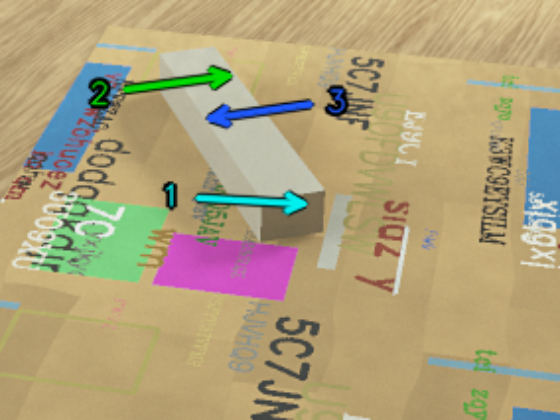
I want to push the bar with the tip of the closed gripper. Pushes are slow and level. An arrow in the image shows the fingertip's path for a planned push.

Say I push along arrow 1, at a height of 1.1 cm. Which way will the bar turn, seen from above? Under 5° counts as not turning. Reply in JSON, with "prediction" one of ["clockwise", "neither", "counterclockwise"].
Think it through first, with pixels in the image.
The push goes from [198, 197] to [303, 203].
In the image, it goes mostly right.
The center of mass is at [235, 136].
The push's line passes below the center of mass.
Pushing right, below the center of mass, turns it counterclockwise.
Answer: {"prediction": "counterclockwise"}
